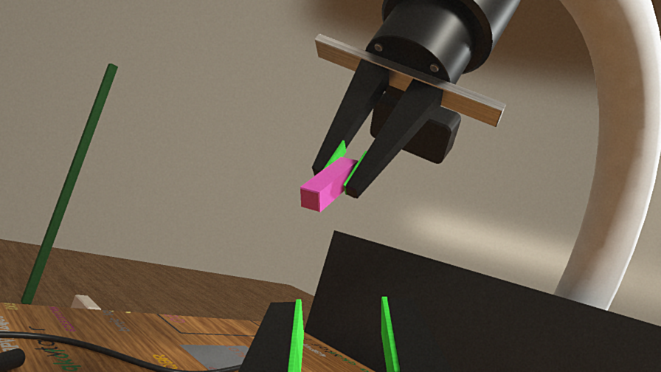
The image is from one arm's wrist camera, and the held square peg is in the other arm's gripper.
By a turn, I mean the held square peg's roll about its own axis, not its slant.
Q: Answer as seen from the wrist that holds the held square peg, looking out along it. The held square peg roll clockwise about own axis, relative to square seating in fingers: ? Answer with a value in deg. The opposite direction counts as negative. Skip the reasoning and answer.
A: +14

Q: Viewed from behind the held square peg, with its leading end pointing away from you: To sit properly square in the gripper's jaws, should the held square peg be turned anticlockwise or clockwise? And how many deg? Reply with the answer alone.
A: anticlockwise, 14°

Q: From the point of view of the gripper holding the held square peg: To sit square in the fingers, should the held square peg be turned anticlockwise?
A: yes

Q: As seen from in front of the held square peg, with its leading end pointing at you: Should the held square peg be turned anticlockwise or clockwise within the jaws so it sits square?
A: clockwise
